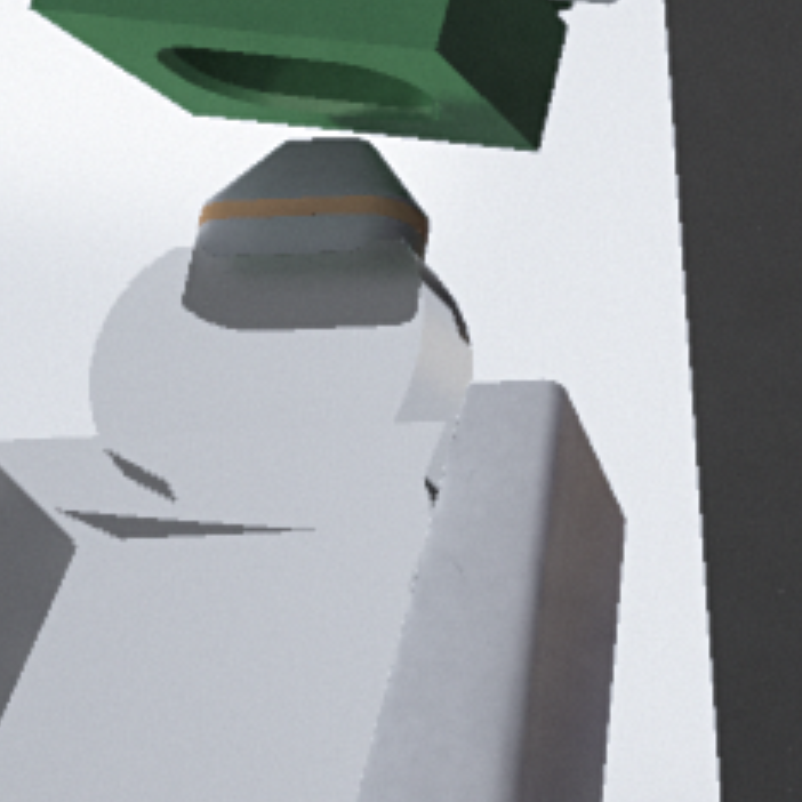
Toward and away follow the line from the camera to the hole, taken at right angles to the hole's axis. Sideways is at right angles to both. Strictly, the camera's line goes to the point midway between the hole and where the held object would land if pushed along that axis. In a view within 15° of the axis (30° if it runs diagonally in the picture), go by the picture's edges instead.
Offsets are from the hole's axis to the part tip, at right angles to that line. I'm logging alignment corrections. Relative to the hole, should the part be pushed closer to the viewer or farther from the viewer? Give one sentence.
It should be pushed closer to the viewer.
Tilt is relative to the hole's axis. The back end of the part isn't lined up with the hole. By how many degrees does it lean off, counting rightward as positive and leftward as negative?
+4°
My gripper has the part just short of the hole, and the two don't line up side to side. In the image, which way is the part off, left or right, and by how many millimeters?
Right, 2.3 mm
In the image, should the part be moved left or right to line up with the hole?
Left
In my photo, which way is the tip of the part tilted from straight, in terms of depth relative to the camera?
Away from the camera
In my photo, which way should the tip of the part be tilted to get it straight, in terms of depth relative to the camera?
Toward the camera
